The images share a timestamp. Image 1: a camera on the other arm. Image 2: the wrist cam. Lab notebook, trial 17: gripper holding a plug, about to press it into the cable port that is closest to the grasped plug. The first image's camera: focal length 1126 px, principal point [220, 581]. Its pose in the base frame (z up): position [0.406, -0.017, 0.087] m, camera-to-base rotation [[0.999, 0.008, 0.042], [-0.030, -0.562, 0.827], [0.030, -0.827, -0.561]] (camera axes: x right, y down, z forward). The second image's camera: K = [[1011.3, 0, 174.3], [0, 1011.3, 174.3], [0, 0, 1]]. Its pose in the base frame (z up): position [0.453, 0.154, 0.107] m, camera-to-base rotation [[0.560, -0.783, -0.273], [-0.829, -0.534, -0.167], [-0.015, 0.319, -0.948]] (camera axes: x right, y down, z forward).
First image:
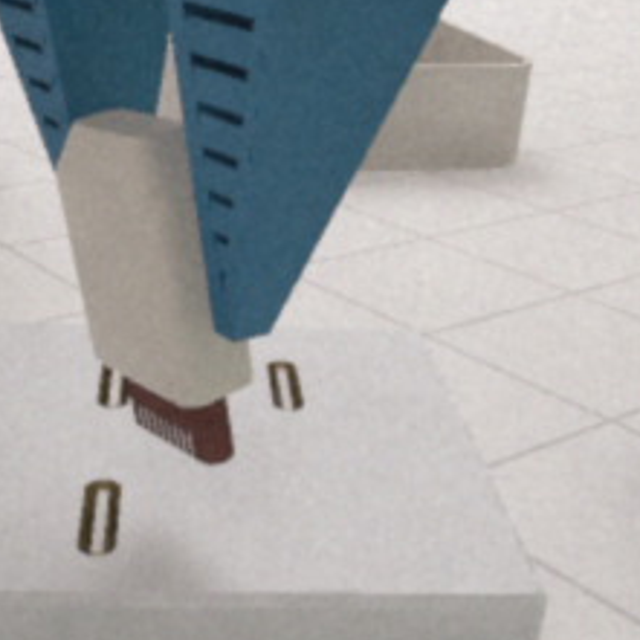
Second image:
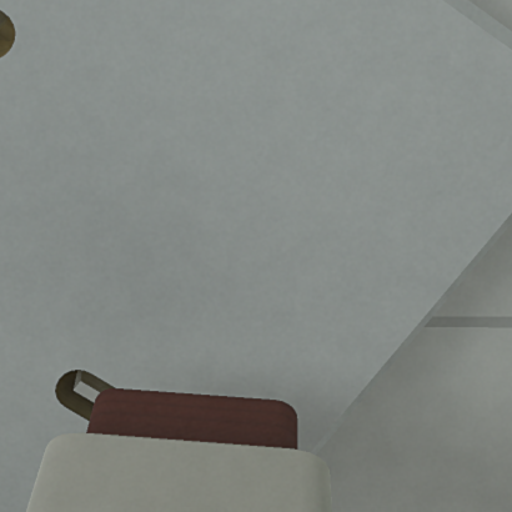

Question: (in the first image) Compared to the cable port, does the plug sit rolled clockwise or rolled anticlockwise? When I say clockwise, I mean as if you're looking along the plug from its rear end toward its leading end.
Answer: Anticlockwise
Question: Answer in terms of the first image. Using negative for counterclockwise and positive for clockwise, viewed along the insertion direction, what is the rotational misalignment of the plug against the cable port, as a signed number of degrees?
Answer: -33°
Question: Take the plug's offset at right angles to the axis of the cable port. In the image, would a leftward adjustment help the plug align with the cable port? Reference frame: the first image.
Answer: Yes
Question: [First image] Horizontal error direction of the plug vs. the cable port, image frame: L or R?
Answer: R
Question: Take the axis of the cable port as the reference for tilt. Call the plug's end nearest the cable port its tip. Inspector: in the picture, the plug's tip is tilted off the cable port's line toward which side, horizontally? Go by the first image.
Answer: Right
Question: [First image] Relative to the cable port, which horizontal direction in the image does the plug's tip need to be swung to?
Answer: Left
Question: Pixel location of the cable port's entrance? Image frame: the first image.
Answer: [100, 515]
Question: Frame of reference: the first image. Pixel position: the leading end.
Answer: [183, 438]
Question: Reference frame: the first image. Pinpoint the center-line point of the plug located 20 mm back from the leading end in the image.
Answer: [158, 298]
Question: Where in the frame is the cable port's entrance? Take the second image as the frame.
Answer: [136, 424]
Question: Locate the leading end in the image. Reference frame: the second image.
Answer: [195, 411]
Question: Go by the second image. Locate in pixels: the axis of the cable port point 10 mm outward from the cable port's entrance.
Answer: [131, 476]
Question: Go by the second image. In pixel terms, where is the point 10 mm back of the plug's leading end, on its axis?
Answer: [186, 482]
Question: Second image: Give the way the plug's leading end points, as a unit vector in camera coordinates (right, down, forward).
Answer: [0.10, -0.45, 0.89]
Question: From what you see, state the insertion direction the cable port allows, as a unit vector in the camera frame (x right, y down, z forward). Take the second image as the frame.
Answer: [0.01, -0.32, 0.95]
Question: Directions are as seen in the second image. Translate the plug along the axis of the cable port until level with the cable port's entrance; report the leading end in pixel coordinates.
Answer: [194, 351]
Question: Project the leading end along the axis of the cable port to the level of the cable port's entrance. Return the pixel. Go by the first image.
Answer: [182, 517]
